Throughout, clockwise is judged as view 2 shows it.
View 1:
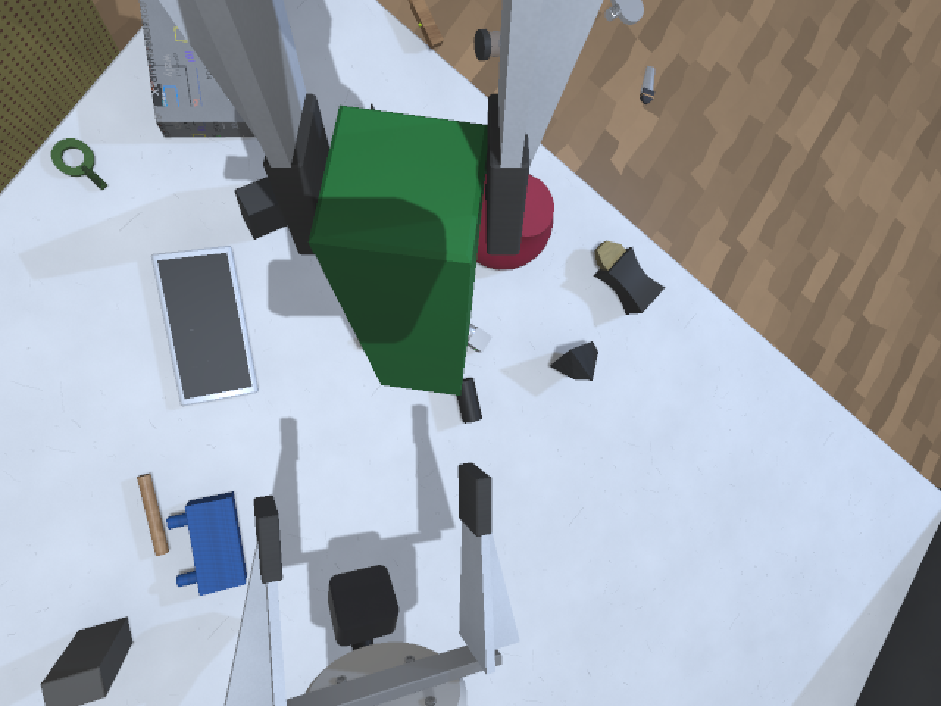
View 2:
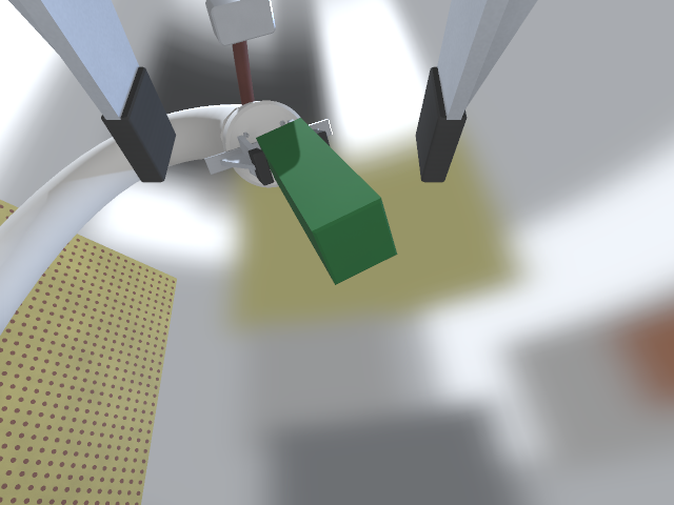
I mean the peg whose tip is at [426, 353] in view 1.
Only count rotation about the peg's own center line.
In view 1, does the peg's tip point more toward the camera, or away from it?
Away
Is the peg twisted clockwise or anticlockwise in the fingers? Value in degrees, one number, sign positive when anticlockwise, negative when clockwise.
+7
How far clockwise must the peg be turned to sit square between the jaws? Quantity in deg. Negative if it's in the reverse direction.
+7
